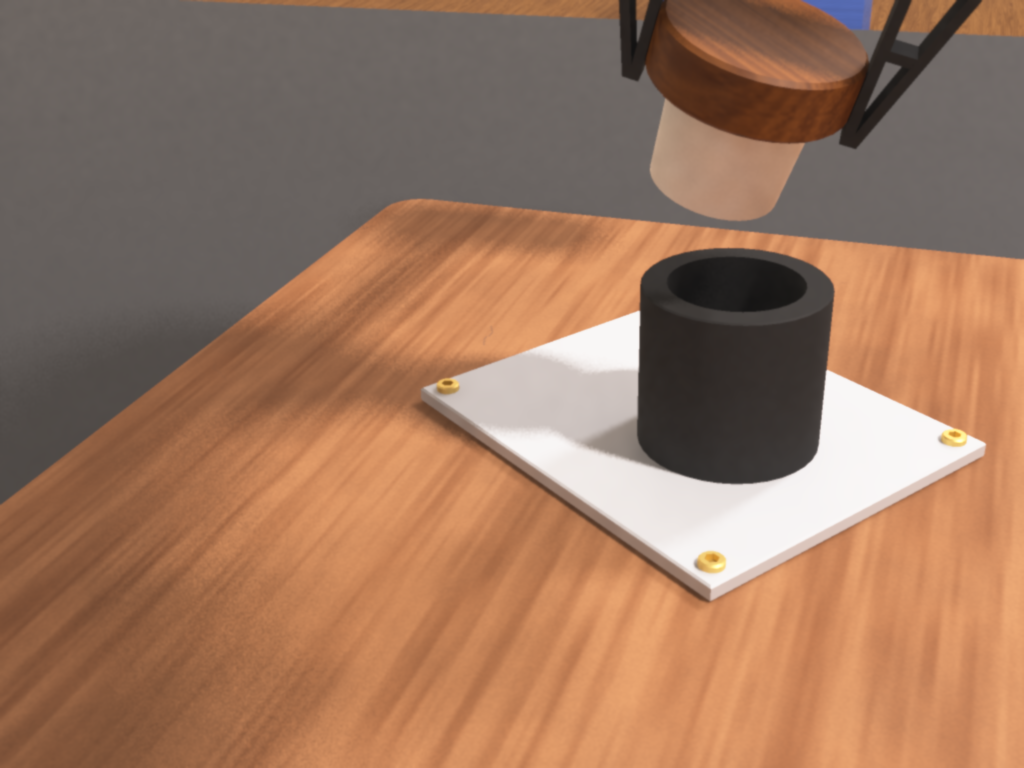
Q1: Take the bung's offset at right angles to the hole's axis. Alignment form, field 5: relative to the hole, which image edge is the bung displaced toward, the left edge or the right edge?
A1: Left edge
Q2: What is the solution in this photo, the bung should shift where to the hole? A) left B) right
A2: B
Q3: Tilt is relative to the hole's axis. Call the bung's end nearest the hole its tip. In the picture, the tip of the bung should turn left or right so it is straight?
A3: right
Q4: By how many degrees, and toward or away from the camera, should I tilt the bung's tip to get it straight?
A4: 12 degrees, toward the camera.
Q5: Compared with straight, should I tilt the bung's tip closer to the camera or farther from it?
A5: Closer to the camera.
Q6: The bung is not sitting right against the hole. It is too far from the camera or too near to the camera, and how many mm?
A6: Too near to the camera, by 1.2 mm.
